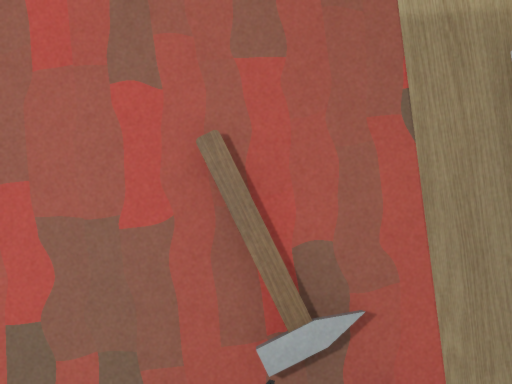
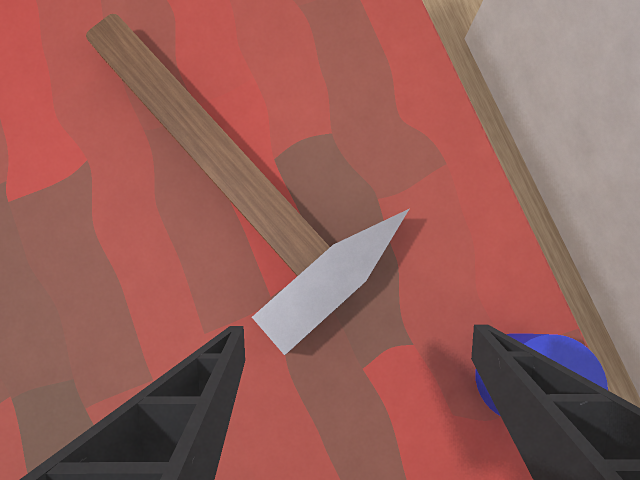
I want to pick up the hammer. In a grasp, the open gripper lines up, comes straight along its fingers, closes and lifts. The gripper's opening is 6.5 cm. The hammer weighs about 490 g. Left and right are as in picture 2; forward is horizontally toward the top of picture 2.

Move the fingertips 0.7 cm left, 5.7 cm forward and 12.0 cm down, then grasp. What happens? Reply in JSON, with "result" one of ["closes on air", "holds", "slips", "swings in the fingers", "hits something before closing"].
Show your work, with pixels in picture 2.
Open fingertips: (268, 229) and (387, 228)
Their height above the table: 2.5 cm
Way in: a finger hits the hammer at (391, 239).
Answer: {"result": "hits something before closing"}
